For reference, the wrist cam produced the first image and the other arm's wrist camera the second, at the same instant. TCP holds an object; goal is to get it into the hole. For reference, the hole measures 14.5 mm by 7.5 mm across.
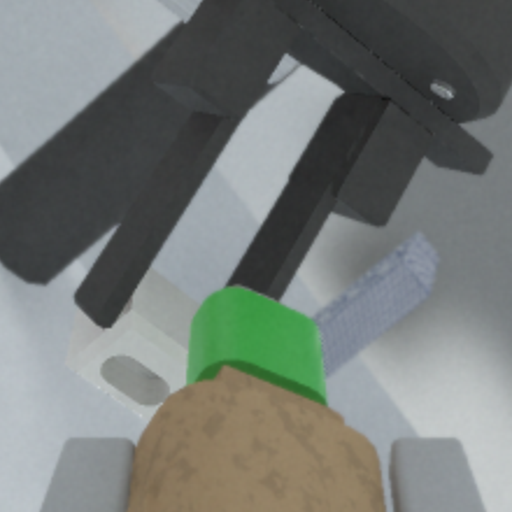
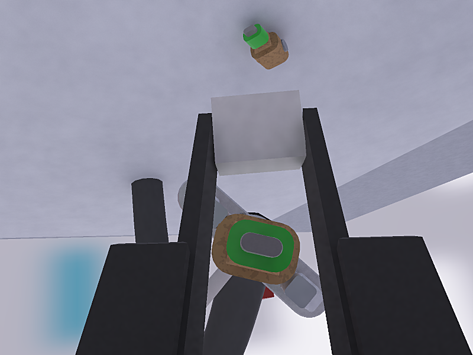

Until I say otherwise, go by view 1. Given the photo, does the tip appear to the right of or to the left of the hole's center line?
right
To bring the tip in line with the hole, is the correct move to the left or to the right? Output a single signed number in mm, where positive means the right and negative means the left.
-20.3
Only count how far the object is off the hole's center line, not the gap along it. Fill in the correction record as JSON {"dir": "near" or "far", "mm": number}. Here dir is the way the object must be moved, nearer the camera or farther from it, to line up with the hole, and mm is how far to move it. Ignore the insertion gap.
{"dir": "far", "mm": 22.5}
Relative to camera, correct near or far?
Far
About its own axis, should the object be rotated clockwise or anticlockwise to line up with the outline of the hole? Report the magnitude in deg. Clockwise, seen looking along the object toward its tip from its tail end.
17° clockwise
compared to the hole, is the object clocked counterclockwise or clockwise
counterclockwise
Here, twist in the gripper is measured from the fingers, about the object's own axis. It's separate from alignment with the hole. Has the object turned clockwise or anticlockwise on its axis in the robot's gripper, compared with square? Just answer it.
clockwise
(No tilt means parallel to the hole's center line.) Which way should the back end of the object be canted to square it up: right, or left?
It should be canted right.
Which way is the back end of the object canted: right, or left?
It's canted left.
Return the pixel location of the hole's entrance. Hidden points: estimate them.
(135, 381)
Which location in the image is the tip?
(254, 306)
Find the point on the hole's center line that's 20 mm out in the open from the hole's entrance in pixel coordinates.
(125, 477)
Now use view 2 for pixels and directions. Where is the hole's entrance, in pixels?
(253, 140)
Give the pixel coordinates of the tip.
(261, 244)
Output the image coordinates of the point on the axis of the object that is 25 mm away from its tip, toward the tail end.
(256, 247)
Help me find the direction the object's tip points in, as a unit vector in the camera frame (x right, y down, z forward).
[0.00, -0.23, -0.97]
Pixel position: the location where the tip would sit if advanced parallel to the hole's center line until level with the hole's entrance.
(262, 243)
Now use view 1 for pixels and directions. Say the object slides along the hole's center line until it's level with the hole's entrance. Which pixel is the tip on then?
(253, 283)
